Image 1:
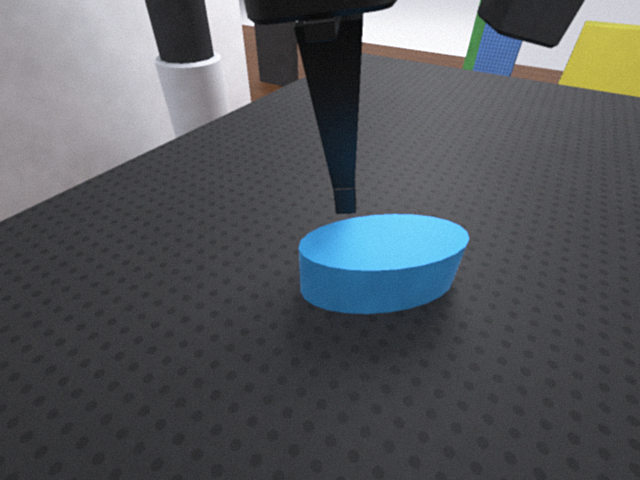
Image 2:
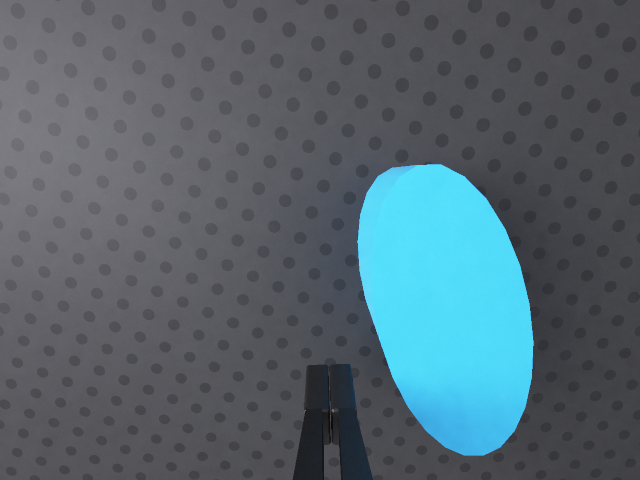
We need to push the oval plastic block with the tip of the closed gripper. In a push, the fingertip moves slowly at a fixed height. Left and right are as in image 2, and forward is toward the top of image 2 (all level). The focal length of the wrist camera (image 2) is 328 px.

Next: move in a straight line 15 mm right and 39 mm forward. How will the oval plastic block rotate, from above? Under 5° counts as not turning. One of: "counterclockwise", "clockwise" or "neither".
clockwise
